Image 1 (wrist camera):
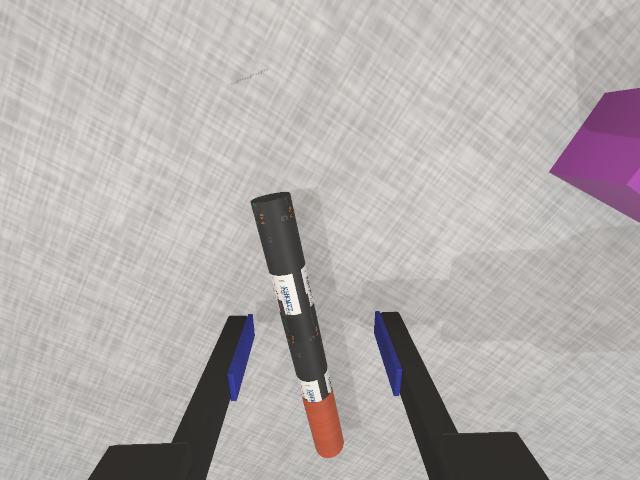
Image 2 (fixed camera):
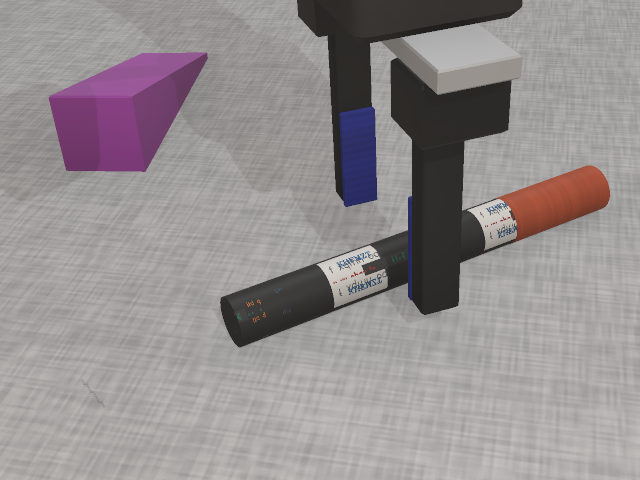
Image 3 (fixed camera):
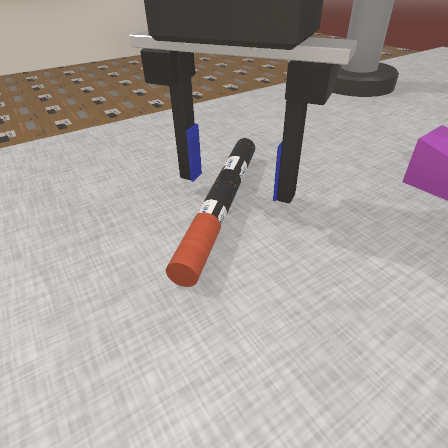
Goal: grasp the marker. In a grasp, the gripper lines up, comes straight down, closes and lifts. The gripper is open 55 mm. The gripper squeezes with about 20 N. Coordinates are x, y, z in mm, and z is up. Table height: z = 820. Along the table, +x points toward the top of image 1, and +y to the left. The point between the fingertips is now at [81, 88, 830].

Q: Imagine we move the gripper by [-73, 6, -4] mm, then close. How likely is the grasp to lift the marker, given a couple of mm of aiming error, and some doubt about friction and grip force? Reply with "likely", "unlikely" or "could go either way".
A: likely
